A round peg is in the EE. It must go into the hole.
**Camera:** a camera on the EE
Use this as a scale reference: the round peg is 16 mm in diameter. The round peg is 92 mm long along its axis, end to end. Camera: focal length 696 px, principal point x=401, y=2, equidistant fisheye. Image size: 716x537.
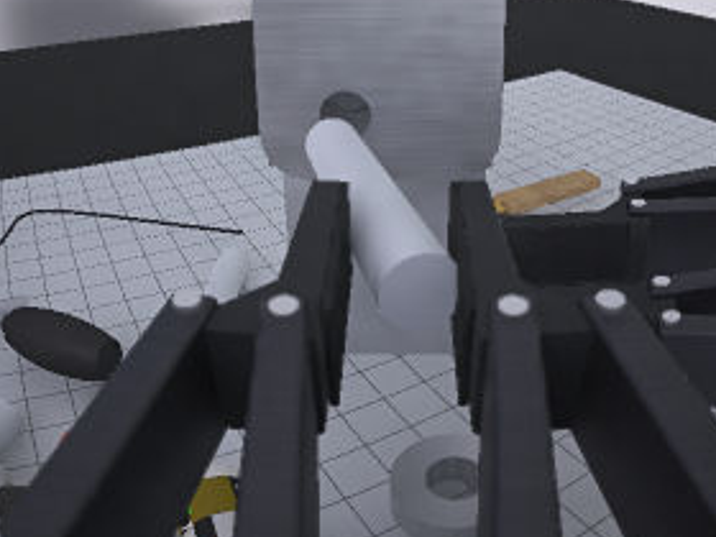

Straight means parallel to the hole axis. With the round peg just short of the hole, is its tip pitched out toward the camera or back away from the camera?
Back away from the camera
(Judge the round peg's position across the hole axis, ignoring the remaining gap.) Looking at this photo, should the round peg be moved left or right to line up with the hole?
It should be moved right.
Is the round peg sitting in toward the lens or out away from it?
out
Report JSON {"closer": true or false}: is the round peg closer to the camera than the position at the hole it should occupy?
{"closer": false}
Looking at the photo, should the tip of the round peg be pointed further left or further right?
It should be pointed further right.
